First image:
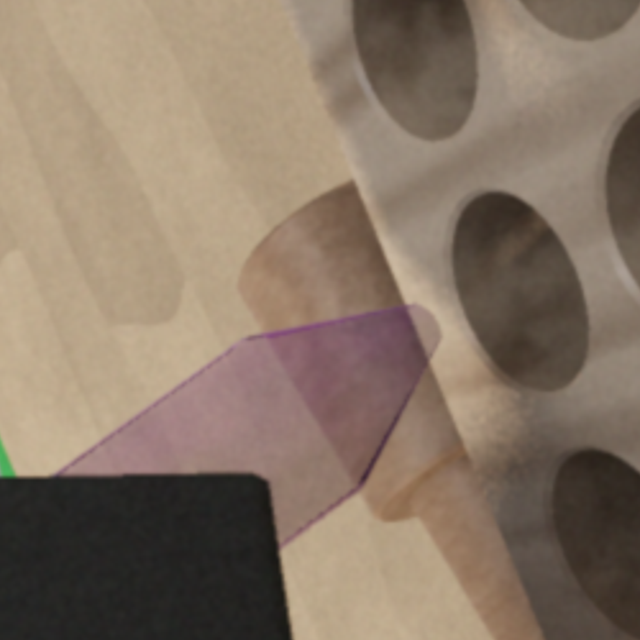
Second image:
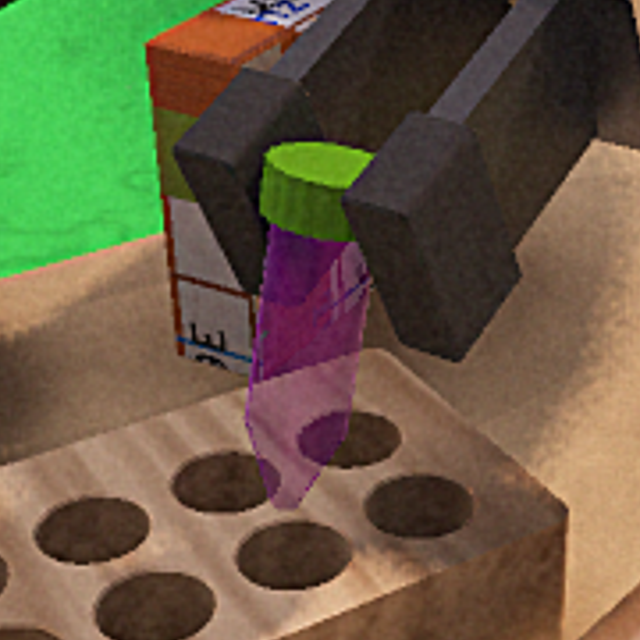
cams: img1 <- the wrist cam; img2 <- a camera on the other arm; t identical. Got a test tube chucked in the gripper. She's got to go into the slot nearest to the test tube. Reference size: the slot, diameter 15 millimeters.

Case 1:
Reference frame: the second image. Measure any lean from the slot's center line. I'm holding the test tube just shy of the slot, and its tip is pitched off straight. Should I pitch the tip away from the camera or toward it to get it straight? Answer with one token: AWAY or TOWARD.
AWAY
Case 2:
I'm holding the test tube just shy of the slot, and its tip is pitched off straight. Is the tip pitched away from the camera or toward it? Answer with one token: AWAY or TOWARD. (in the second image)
TOWARD
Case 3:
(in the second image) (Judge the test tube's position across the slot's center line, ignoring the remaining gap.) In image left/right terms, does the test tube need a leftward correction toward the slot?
No
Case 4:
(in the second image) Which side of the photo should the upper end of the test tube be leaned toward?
The left.
